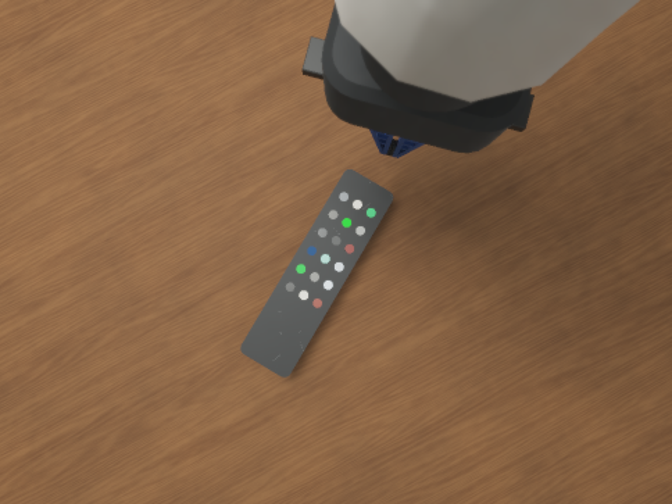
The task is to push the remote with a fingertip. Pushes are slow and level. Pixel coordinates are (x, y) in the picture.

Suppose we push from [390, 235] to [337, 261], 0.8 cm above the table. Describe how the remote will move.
It slides, and turns counterclockwise by about 15° (seen from above).
